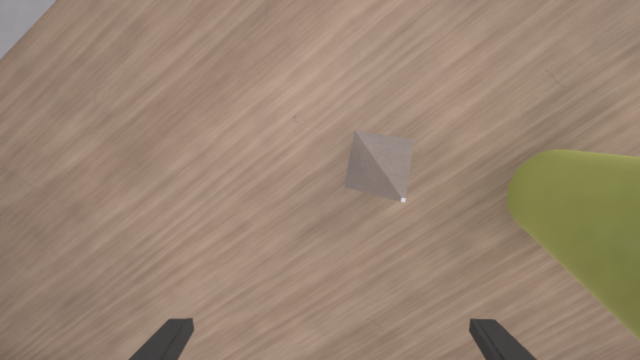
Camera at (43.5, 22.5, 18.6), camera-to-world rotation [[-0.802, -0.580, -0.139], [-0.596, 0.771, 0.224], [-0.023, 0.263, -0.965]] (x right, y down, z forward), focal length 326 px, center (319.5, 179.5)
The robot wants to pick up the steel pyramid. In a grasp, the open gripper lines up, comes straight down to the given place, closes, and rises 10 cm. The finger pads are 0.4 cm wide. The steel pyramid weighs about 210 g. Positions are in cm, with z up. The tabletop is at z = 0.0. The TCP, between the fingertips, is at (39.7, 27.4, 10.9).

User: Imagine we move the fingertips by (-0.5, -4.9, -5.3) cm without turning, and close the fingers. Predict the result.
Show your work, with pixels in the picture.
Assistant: Open fingertips: (317, 158) and (508, 156)
Their height above the table: 5.7 cm
Way in: clear.
Between the pads: nothing. They close 1.0 cm to the side of it.
Answer: The fingers miss it, and close on air.

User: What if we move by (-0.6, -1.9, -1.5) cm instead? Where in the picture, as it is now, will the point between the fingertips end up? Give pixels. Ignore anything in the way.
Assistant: (380, 259)

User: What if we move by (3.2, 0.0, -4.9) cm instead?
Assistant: (266, 200)

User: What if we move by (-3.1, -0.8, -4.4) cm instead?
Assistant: (400, 276)

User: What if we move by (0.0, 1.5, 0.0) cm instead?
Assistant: (298, 358)

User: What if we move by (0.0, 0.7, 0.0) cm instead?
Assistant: (314, 341)

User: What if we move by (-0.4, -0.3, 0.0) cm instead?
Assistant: (347, 325)
